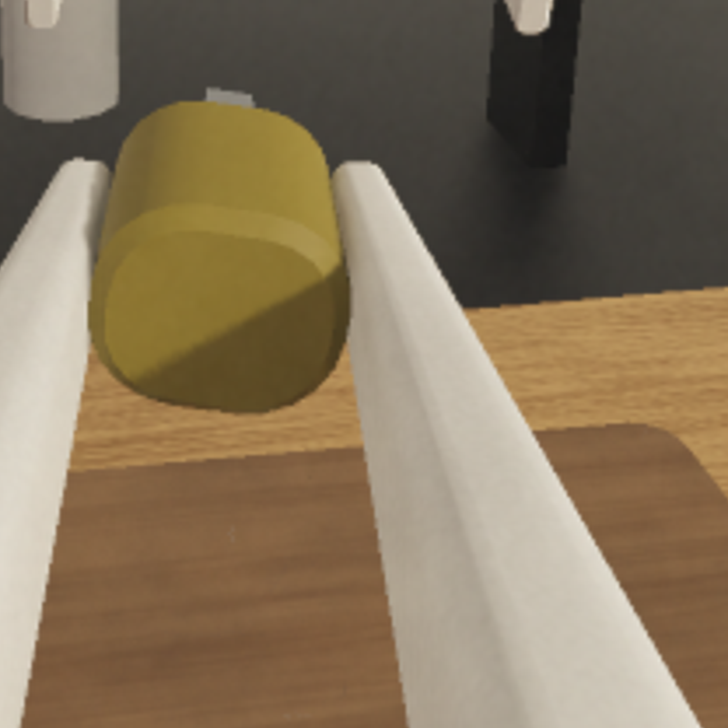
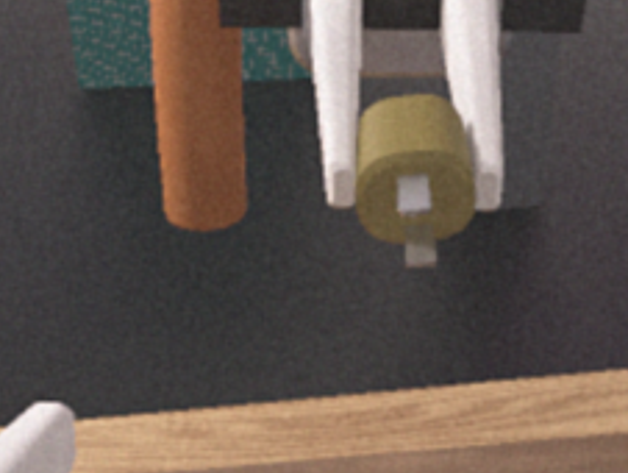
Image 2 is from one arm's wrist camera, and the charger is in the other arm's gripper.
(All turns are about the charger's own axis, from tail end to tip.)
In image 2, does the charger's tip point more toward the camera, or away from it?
toward
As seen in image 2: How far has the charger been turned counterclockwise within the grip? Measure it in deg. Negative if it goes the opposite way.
+9
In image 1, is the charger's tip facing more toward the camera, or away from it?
away
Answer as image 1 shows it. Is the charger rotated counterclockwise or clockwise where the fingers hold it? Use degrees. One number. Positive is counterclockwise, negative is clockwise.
-9
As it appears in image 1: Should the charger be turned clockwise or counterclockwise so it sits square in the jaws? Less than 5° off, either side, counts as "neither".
counterclockwise
